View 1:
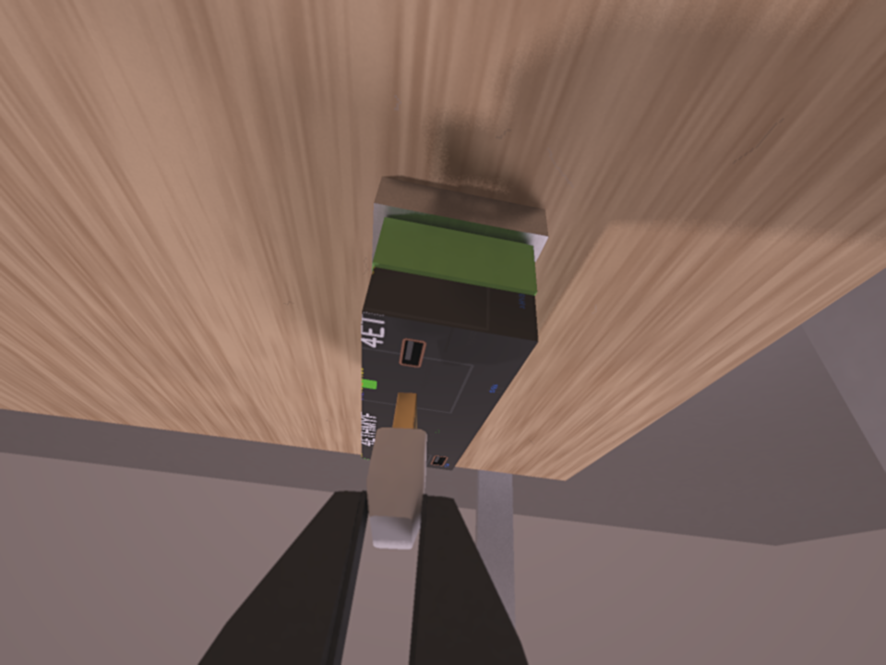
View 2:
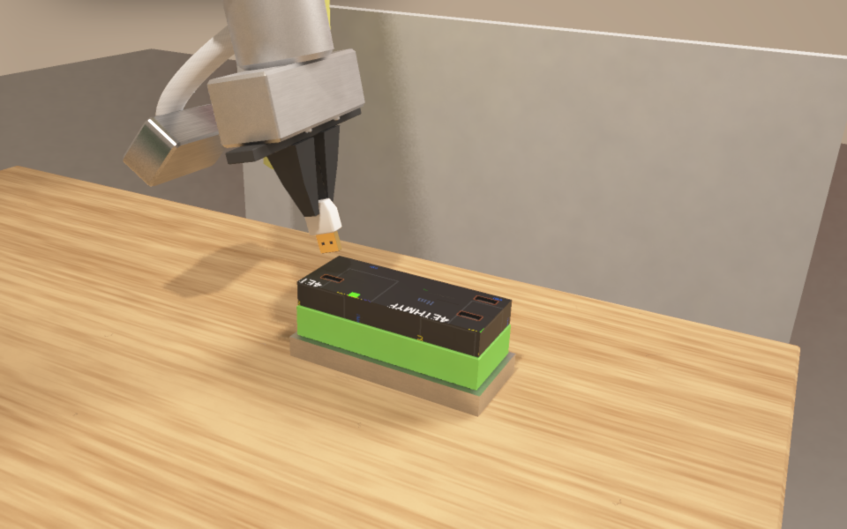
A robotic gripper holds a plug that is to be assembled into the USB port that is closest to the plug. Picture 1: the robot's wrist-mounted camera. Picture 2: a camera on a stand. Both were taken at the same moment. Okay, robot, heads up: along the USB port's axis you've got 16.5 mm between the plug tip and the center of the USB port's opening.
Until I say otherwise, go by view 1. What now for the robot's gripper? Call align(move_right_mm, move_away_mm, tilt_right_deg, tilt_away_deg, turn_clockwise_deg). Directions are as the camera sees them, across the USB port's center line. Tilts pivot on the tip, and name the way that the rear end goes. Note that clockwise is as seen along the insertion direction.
align(-1.1, 0.9, 0, 17, 8)
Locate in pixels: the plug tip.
[408, 409]
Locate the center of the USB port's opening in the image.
[412, 353]
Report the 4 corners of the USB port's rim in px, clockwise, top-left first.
[405, 339], [424, 342], [418, 366], [401, 363]
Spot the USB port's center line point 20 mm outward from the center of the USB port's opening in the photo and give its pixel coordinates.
[401, 423]
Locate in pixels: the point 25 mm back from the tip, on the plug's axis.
[395, 508]
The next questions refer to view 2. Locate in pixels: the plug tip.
[331, 251]
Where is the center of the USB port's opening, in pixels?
[332, 278]
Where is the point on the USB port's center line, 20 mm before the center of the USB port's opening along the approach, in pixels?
[331, 246]
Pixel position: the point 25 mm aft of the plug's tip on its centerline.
[319, 209]
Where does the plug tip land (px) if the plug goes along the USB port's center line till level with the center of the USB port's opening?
[331, 277]
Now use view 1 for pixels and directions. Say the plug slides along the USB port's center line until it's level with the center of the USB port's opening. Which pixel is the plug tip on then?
[416, 352]
